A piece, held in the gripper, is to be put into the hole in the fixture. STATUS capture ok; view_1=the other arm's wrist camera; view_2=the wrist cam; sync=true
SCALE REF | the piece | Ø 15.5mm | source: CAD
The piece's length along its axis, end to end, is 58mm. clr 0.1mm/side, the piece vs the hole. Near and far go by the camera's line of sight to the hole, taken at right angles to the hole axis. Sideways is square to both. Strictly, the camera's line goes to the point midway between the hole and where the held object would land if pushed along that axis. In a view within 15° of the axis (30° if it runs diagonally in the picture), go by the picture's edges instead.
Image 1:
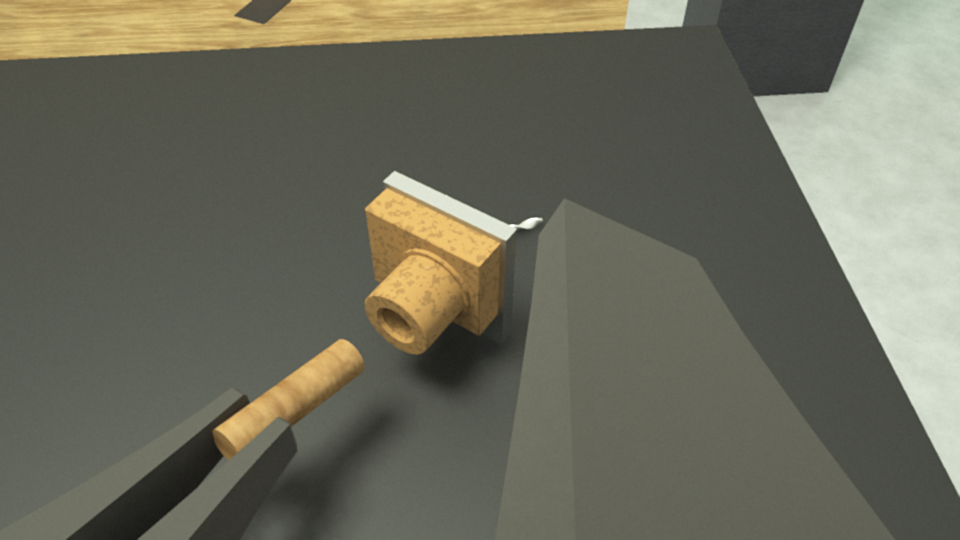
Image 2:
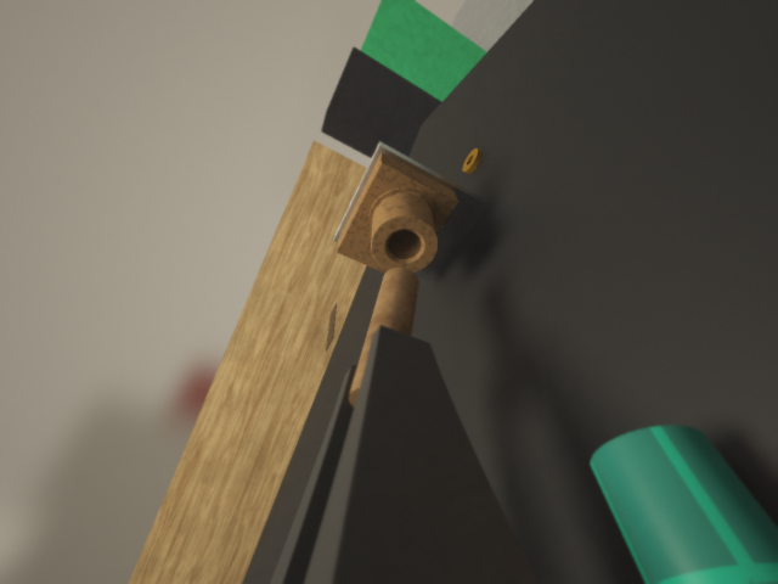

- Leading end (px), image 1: [350, 356]
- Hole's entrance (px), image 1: [395, 325]
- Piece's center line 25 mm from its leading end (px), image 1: [300, 393]
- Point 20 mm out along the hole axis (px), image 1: [363, 359]
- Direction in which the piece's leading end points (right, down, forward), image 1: [0.64, -0.48, 0.61]
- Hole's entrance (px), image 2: [404, 246]
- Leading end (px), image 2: [400, 282]
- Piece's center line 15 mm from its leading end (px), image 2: [395, 305]
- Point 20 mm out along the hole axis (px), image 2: [406, 271]
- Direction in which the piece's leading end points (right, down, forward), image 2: [0.16, -0.63, 0.76]
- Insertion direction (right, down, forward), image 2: [-0.01, -0.62, 0.79]
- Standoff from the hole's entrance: 21.6 mm
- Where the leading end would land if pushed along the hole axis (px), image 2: [399, 255]
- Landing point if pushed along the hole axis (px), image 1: [384, 319]
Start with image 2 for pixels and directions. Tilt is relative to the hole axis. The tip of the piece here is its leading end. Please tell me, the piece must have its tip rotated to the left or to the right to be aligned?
To the left.
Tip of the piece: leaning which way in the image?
Right
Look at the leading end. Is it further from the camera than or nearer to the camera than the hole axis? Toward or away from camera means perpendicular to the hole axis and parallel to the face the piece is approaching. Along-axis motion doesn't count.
Further
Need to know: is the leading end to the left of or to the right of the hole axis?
Left
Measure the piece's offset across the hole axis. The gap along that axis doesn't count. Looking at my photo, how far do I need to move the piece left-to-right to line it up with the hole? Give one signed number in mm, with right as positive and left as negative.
+2.8 mm
